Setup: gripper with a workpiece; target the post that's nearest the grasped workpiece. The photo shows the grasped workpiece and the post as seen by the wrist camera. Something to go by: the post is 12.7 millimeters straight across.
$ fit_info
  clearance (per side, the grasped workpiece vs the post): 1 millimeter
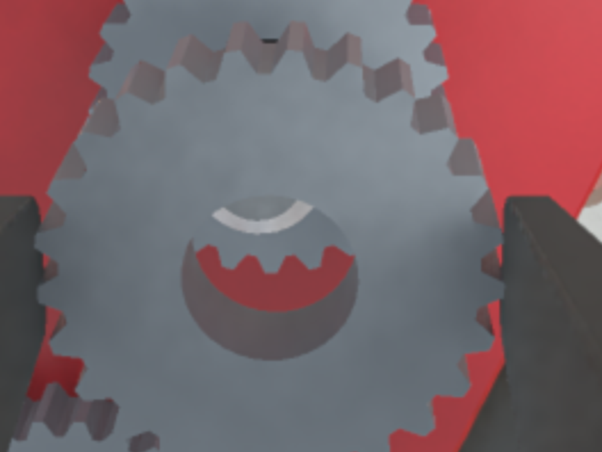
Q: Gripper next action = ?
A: Shift the workpiece 2.4 mm left and 2.4 mm to the near side. Then slide it straight on.
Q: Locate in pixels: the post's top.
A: (257, 177)
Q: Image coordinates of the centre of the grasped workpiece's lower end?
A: (275, 235)
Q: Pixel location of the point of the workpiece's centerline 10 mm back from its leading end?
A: (270, 277)
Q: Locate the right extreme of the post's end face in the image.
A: (302, 183)
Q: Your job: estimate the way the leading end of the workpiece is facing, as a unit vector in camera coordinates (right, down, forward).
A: [0.00, -0.33, 0.94]
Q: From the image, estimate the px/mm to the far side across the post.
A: 10.1
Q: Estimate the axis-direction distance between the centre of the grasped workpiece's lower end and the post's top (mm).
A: 8.1
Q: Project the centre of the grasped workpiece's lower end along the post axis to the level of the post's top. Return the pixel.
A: (278, 205)
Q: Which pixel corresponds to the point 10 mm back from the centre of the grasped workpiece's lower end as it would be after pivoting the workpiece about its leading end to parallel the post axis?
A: (270, 277)
